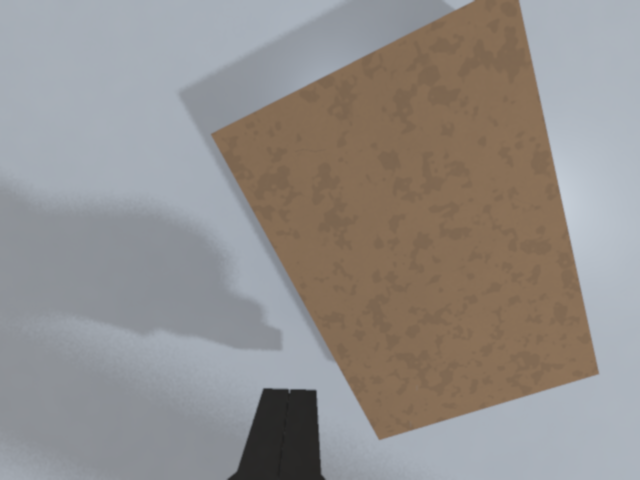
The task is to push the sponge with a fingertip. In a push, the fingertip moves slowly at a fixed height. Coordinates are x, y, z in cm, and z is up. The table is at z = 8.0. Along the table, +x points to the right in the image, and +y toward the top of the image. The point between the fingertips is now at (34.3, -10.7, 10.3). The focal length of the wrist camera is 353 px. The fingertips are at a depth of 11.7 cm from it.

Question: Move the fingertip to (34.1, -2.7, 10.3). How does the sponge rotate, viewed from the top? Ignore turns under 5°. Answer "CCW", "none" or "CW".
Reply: CW

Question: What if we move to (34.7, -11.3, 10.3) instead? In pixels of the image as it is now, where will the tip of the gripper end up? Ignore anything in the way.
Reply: (302, 414)

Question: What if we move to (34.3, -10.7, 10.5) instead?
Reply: (289, 402)
